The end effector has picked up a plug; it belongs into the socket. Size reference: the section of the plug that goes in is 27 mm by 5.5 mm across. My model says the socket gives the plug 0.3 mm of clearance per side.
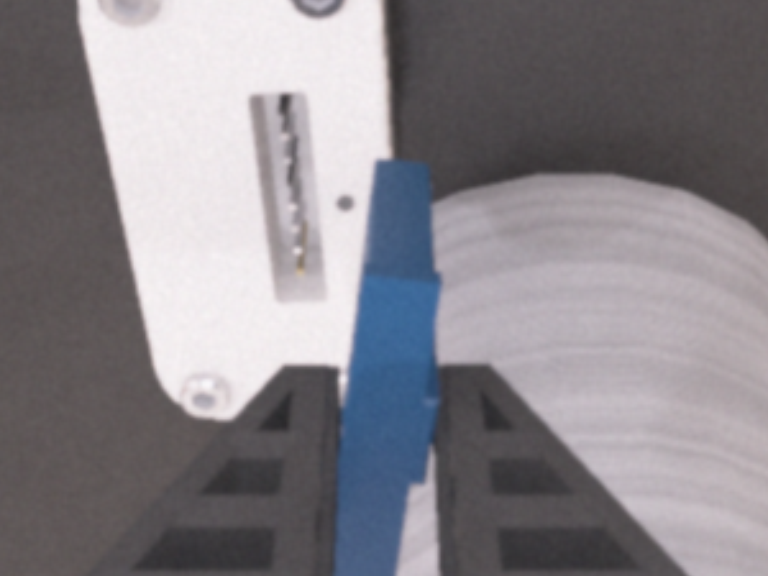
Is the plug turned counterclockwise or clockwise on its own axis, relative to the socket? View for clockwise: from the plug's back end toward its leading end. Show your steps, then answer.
Across its leading end, its midline runs from (358, 280) to (412, 286)
Matched to the socket, that would run from (357, 284) to (412, 282)
So it's rolled about 10° clockwise
Answer: clockwise
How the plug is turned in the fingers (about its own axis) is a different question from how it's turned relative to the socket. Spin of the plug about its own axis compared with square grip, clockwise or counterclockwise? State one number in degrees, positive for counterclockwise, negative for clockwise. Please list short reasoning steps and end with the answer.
Across its leading end, its midline runs from (358, 280) to (412, 286)
Square in the fingers, that would run from (357, 283) to (412, 283)
So it's rolled about 7° clockwise
Answer: -7
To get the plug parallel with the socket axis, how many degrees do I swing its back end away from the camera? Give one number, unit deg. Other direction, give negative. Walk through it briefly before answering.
Leading end at (385, 283)
20 mm back along its center line: (381, 393)
If it were straight, that would be at (384, 436)
The difference has a component of 37.5 px towards the camera
At about 8.32 px/mm, that's 37.5 / 8.32 = 4.5 mm
Its back end leans asin(4.5 / 20) = 13° that way, so its leading end points away from the camera
Answer: 13
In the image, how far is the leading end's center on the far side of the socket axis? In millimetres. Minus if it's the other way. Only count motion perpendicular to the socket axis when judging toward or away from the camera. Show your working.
Leading end at (385, 283), socket at (290, 204)
Gap along the axis ≈ 8.5 mm
Pushed straight in, it lands at (385, 231)
Its miss has a component of 21.6 px away from the camera
Scale that way ≈ 7.53 px/mm
Offset = 21.6 / 7.53 = 2.9 mm
Answer: 2.9
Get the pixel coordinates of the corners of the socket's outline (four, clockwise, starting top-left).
(246, 93), (307, 90), (328, 302), (275, 304)
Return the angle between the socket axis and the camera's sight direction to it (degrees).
37
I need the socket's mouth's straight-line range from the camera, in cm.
12.1 cm
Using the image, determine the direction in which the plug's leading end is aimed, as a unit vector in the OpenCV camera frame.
[0.02, -0.34, 0.94]
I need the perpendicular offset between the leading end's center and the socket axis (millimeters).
10.6
